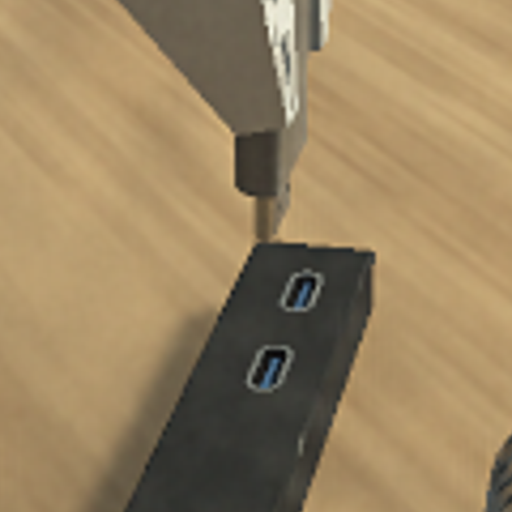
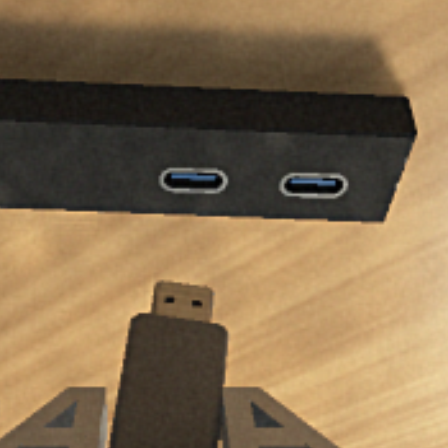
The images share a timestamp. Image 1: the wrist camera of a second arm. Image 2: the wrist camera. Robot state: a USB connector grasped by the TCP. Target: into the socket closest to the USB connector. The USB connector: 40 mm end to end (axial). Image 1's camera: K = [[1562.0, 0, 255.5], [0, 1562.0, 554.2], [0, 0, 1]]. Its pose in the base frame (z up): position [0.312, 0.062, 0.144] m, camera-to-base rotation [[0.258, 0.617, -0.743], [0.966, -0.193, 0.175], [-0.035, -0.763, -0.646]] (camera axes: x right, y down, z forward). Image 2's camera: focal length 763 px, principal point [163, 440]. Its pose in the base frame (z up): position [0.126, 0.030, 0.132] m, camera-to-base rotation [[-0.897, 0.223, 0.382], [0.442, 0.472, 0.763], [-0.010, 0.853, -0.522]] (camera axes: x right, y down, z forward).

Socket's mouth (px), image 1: [269, 367]
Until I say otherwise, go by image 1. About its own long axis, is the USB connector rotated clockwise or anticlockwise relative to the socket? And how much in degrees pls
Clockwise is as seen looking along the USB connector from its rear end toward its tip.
3 degrees clockwise
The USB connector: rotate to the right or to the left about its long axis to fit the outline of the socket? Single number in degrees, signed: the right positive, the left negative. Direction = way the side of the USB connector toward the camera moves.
3
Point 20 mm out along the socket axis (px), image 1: [264, 219]
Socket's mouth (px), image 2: [193, 180]
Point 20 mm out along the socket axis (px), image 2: [195, 279]
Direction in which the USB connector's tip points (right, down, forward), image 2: [0.11, -0.87, 0.48]
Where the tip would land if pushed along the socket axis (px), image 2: [184, 186]
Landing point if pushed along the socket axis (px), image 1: [276, 374]
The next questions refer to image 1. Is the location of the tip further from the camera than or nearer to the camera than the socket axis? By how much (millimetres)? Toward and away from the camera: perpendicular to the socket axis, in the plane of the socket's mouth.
2 mm nearer
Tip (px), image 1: [271, 220]
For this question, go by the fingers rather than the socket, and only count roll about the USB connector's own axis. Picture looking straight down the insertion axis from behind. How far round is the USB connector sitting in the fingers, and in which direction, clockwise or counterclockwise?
5° clockwise
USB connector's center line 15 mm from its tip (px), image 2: [172, 379]
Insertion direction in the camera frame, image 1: [0.04, 0.76, 0.65]
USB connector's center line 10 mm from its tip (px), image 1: [271, 142]
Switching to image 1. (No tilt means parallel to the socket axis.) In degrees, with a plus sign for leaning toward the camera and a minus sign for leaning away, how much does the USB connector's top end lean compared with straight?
+6°
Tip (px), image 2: [184, 288]
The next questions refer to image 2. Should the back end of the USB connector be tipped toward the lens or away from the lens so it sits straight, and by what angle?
Toward the lens, 2°
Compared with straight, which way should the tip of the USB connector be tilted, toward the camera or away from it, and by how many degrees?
Away from the camera, 2°
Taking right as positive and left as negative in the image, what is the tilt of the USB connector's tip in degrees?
6°
